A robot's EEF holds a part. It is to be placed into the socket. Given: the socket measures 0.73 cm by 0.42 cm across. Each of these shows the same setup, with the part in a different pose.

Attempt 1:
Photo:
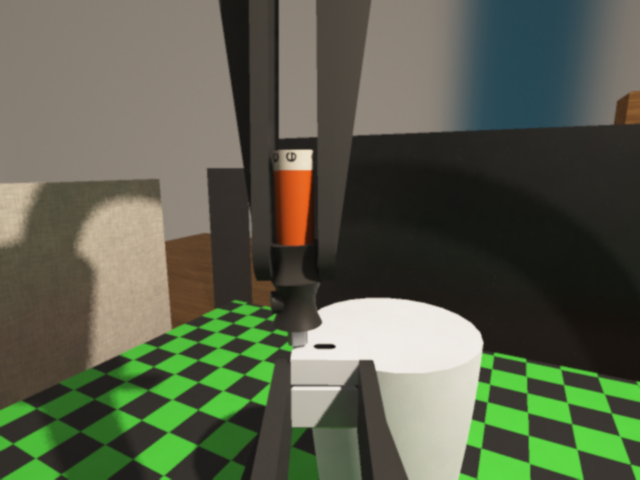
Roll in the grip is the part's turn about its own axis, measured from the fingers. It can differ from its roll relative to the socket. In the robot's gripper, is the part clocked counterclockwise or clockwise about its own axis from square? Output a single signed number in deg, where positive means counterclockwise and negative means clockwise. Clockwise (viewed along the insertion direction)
14

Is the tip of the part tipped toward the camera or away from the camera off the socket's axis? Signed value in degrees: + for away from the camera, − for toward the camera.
-1

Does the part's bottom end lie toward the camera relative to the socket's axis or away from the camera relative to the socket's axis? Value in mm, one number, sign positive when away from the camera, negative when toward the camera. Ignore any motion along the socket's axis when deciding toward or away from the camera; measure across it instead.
0.0
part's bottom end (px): (298, 343)
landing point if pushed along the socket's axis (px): (298, 346)

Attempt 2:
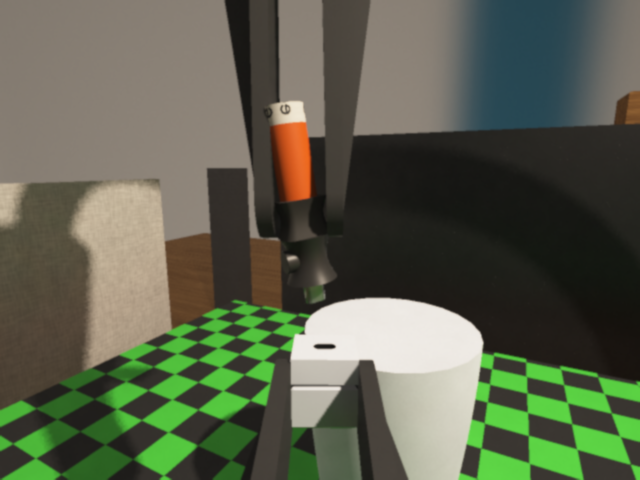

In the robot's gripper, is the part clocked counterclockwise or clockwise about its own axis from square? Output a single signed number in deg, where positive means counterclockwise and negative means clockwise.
27

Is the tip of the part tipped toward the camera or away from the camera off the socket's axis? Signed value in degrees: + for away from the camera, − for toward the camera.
0

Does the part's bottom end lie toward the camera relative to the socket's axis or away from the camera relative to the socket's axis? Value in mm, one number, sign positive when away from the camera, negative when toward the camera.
2.1
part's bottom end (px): (315, 300)
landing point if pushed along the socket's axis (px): (315, 343)

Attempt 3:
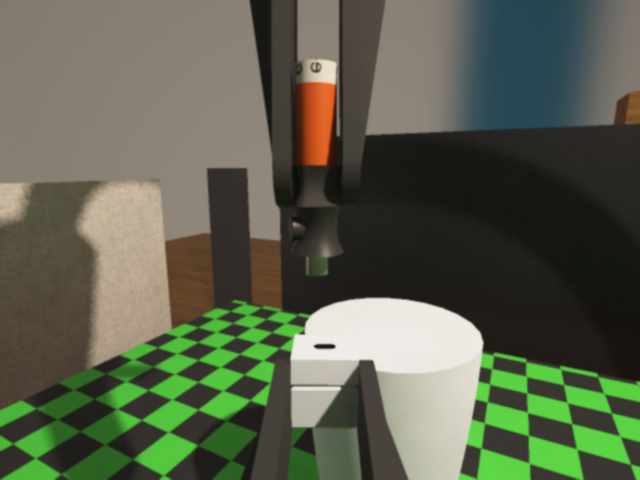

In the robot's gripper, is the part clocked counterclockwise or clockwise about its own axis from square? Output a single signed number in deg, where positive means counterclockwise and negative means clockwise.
17

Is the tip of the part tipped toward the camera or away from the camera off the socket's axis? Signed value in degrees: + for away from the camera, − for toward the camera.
0

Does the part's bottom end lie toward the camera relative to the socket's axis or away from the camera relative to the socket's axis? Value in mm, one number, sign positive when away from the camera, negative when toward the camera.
-1.1
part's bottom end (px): (317, 274)
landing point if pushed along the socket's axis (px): (317, 348)

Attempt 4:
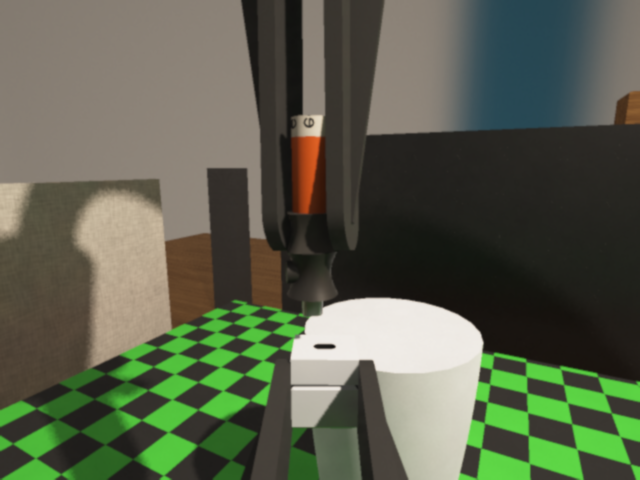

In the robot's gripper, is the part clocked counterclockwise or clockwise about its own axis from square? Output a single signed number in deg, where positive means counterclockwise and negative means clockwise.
25

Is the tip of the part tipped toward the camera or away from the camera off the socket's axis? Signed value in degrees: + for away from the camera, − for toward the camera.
0

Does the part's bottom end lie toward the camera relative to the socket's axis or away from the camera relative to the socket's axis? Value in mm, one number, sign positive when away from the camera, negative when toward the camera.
0.8
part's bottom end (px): (312, 314)
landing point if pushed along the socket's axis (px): (312, 345)
